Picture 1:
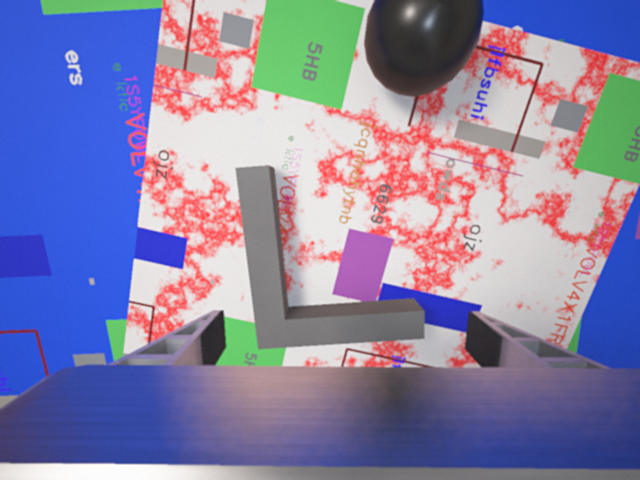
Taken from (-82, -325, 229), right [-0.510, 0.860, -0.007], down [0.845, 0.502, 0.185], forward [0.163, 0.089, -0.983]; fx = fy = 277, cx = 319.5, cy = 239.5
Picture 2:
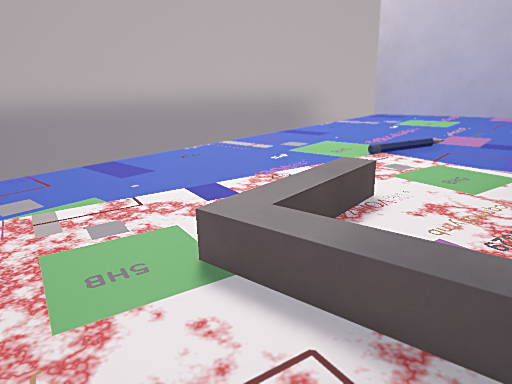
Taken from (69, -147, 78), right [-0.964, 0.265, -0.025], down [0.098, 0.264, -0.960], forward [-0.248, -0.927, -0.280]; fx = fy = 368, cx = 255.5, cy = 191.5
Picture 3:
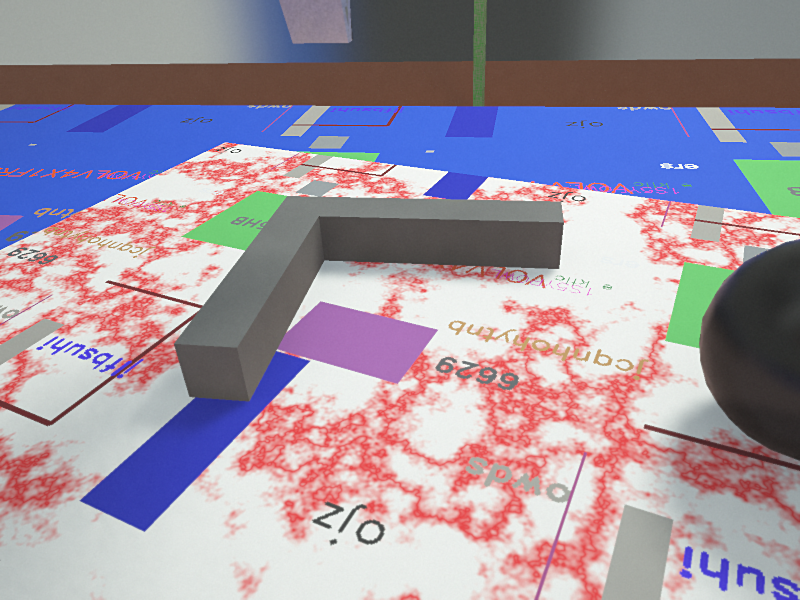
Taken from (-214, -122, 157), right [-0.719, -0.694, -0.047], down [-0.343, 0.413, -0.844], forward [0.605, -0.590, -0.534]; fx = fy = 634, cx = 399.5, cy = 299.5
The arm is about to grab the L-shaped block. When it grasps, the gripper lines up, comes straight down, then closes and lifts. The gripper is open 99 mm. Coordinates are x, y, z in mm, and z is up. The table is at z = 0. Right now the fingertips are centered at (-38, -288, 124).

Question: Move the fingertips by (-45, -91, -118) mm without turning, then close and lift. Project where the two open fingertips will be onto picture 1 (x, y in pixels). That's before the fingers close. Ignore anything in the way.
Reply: (199, 150) and (327, 150)

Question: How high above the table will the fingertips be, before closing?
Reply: 6 mm

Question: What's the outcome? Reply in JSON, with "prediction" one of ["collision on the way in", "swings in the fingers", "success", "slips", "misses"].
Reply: {"prediction": "misses"}

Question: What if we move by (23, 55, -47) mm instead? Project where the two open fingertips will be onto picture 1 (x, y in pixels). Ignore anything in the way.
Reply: (314, 362) and (477, 363)

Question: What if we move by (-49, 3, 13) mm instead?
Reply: (287, 237) and (581, 238)
